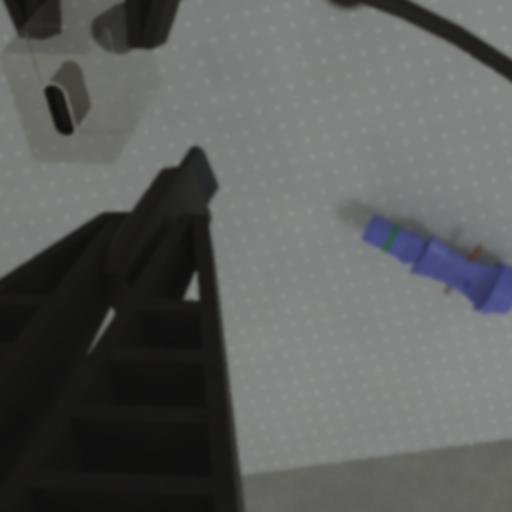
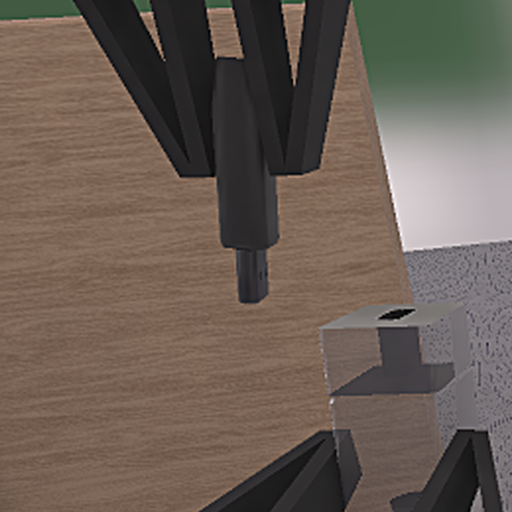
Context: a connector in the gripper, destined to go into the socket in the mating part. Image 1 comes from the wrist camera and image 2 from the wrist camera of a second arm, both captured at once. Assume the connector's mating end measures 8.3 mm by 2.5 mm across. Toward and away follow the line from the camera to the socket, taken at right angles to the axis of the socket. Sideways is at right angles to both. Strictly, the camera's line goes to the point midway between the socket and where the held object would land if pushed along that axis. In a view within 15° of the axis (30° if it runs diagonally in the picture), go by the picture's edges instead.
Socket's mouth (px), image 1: (59, 110)
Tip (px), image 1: (204, 168)
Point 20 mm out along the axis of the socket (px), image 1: (2, 190)
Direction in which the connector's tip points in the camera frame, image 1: [0.16, -0.62, 0.77]
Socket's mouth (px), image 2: (396, 314)
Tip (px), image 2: (254, 299)
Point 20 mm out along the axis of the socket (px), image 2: (374, 146)
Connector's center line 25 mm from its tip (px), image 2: (242, 96)
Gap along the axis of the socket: 1.3 mm
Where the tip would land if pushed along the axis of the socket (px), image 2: (255, 309)
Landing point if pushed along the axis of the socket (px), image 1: (206, 163)
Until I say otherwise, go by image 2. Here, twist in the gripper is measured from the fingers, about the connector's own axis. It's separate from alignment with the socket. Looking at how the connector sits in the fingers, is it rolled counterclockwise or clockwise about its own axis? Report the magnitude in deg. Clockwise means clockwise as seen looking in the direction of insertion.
Counterclockwise, 11 degrees
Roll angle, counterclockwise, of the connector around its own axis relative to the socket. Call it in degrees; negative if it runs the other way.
+11
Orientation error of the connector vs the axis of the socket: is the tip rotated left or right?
Left
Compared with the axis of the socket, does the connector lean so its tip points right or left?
Left
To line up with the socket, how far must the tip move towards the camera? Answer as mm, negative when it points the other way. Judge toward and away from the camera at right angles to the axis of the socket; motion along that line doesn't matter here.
+15.2
